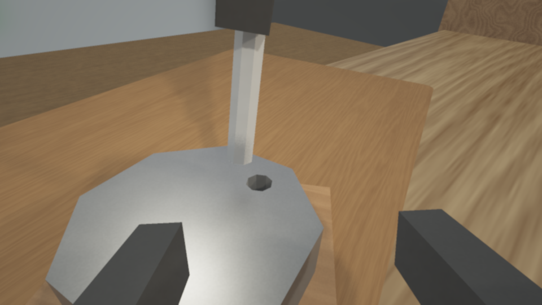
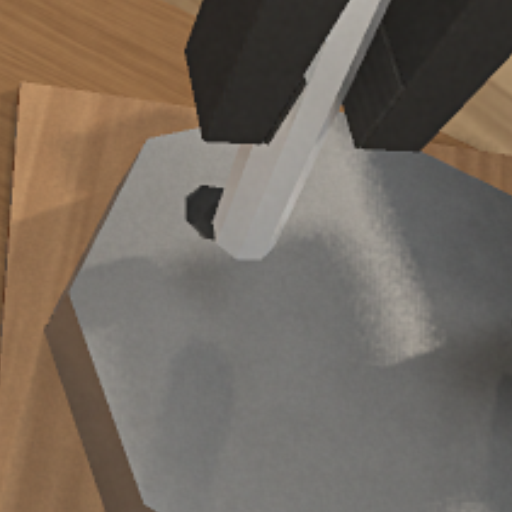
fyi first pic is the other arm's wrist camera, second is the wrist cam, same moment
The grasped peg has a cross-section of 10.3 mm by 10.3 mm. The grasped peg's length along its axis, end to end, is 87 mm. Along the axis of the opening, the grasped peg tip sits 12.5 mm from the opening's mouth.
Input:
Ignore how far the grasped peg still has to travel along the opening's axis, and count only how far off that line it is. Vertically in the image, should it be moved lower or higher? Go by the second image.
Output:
Higher

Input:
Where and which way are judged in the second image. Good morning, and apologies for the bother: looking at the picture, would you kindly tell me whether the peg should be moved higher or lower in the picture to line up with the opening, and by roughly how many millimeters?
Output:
Higher, by 8.5 mm

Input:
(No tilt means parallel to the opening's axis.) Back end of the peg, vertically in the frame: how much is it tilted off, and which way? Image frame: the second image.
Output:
5°, up

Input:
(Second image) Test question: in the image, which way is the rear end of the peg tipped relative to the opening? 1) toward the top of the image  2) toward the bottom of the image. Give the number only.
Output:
1

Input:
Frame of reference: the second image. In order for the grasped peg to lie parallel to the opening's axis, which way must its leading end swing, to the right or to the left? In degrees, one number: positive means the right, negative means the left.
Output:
-7

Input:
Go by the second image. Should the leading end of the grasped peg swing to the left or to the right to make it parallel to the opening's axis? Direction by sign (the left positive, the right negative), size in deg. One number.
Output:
7

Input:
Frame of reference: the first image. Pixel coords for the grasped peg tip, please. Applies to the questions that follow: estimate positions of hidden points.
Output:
(239, 159)

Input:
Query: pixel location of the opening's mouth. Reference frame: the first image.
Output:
(259, 182)

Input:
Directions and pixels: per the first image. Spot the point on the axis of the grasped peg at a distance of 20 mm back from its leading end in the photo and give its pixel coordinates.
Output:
(243, 114)

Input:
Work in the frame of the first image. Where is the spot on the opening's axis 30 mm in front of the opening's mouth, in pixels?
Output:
(260, 123)

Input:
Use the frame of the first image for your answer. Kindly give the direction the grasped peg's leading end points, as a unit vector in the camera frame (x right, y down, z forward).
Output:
[-0.12, 0.89, 0.43]

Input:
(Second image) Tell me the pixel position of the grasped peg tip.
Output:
(243, 234)

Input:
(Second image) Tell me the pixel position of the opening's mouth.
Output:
(214, 213)

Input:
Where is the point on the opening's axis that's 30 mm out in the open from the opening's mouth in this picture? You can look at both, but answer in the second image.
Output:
(265, 154)

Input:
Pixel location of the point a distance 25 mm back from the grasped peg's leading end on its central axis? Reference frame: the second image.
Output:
(268, 172)

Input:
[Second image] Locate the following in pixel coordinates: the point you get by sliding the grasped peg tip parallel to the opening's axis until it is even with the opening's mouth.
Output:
(222, 255)

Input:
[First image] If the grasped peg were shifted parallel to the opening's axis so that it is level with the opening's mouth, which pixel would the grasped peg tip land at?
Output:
(240, 182)
